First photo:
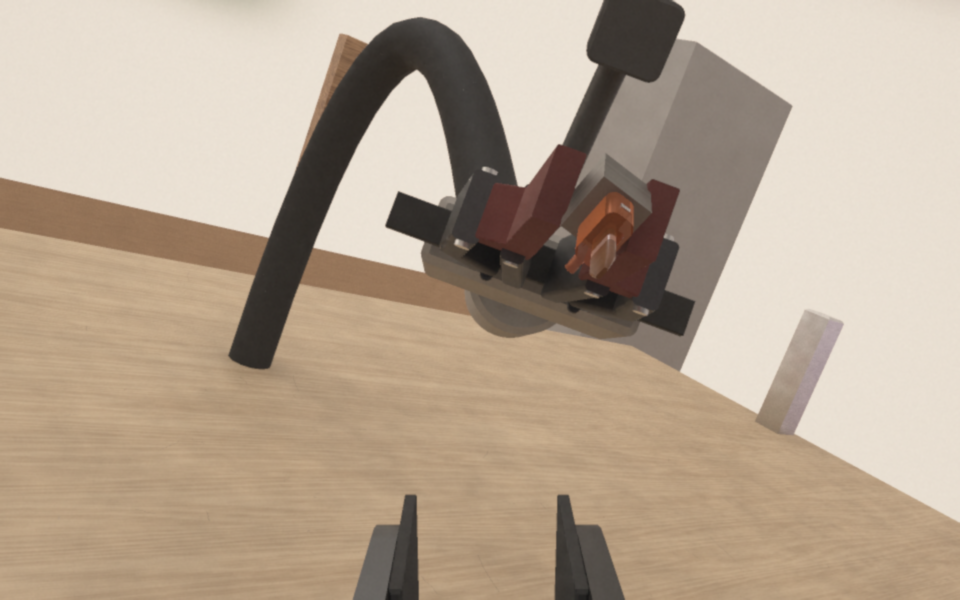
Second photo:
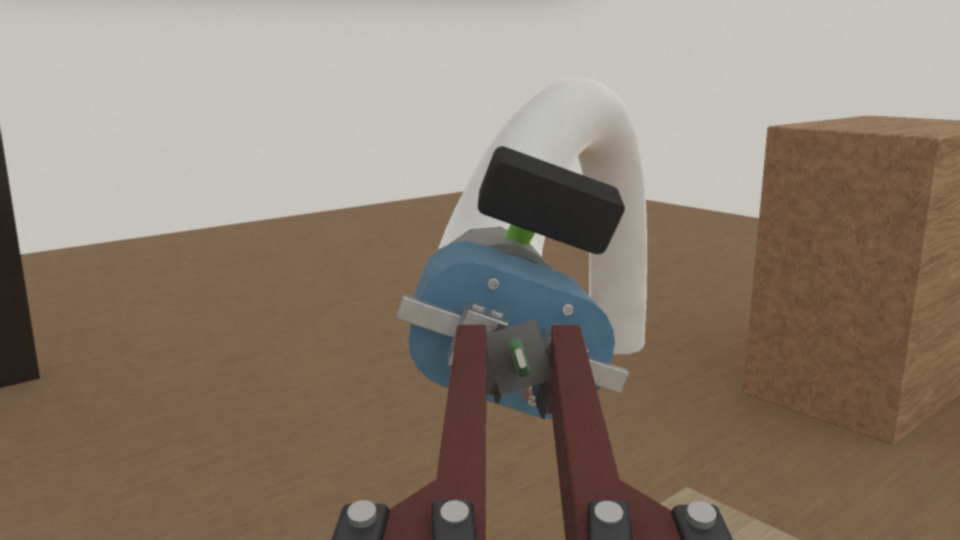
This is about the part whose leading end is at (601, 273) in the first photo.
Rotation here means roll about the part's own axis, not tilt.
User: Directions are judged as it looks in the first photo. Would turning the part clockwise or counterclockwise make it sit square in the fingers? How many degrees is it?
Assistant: counterclockwise, 17 deg

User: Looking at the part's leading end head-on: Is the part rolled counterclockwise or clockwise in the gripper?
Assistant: clockwise

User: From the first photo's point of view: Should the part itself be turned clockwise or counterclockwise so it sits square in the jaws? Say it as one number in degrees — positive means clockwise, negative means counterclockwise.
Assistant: -17

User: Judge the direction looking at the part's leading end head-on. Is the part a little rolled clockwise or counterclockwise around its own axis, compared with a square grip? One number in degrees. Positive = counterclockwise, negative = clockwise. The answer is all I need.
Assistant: -17
